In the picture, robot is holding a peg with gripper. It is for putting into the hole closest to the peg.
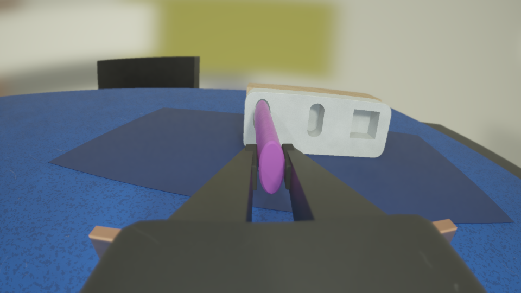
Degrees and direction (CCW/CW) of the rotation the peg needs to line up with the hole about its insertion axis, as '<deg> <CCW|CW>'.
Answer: 4 CW
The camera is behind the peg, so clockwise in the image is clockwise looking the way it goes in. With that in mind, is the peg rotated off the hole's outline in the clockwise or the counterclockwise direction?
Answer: It's rotated off in the counterclockwise direction.
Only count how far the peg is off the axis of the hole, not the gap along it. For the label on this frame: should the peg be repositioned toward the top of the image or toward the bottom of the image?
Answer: Bottom
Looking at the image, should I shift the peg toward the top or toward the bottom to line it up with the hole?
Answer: Shift it toward the bottom of the image.
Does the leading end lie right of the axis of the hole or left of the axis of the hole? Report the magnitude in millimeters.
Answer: 0 mm
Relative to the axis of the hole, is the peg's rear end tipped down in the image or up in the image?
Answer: down
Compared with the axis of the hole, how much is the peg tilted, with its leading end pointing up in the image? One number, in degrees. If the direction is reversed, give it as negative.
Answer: 2
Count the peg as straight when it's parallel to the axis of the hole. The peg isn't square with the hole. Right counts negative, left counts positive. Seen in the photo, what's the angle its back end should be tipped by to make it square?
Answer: 3°
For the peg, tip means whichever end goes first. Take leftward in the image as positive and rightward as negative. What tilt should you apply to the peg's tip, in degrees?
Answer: -3°
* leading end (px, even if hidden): (262, 117)
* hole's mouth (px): (261, 116)
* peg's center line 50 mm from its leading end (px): (266, 138)
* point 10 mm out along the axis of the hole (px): (261, 119)
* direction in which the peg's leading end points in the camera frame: [-0.05, -0.38, 0.92]
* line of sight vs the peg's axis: 16 deg
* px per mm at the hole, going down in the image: 1.0
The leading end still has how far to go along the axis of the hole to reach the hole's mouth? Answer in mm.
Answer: Unclear when looking along the axis: about 4 to 28 mm. A side view would settle it.
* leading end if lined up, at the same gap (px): (261, 121)
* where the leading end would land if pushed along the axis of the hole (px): (261, 113)
